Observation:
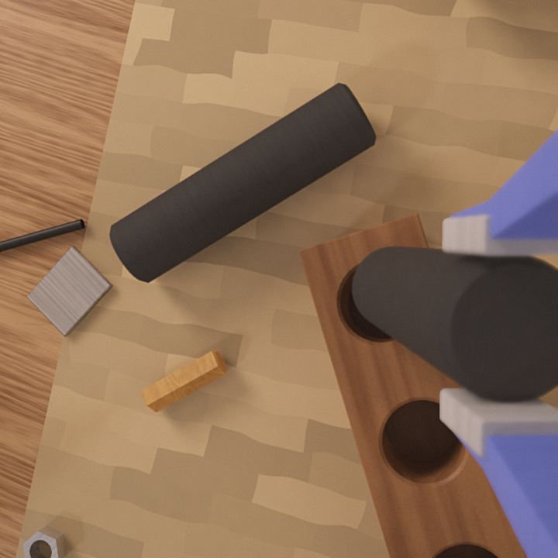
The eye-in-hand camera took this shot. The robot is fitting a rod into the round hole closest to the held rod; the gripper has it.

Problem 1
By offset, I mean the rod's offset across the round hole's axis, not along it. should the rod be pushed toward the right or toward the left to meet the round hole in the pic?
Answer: toward the left
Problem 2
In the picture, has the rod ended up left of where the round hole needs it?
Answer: No
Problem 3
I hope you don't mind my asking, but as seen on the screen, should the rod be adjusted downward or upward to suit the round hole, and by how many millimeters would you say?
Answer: Downward, 5.1 mm
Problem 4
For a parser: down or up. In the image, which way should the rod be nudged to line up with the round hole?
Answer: down
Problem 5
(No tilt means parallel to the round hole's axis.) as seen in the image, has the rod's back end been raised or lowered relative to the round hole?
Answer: it's been lowered.
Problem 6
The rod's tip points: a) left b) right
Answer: a
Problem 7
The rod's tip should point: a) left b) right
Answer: b
